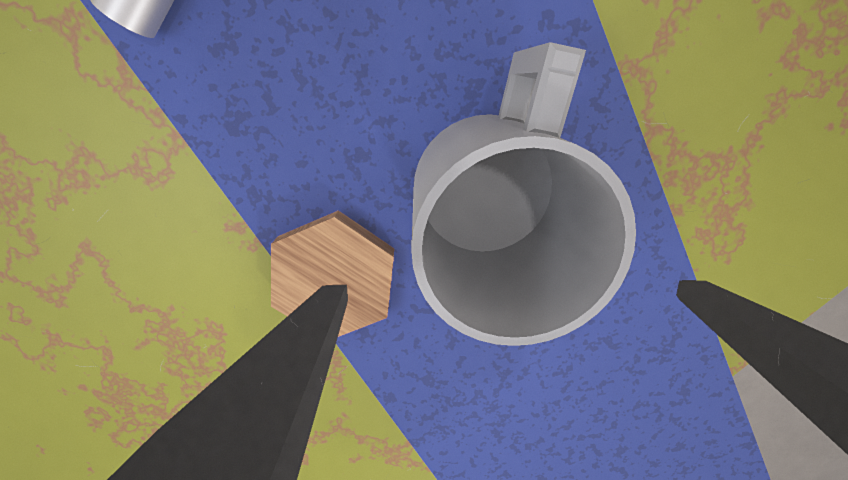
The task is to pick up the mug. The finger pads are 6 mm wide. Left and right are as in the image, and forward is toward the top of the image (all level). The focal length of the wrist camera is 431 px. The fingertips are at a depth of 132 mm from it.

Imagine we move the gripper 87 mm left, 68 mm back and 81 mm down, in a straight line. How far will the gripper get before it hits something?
About 31 mm
